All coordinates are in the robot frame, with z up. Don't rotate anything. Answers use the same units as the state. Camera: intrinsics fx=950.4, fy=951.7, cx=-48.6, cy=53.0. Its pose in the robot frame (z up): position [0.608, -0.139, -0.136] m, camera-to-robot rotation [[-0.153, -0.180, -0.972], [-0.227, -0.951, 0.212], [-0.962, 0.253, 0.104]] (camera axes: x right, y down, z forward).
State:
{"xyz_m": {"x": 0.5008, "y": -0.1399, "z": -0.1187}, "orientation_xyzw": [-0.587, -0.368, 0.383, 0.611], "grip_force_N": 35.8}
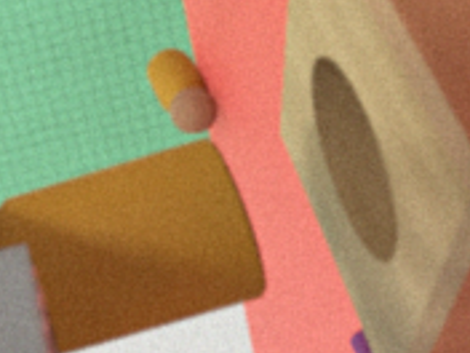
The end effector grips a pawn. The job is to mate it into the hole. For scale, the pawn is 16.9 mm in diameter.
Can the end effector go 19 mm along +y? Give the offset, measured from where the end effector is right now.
{"x": 0.0000, "y": 0.0190, "z": 0.0000}
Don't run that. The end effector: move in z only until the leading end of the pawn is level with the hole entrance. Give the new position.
{"x": 0.5008, "y": -0.1399, "z": -0.1280}
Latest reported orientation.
[-0.587, -0.368, 0.383, 0.611]
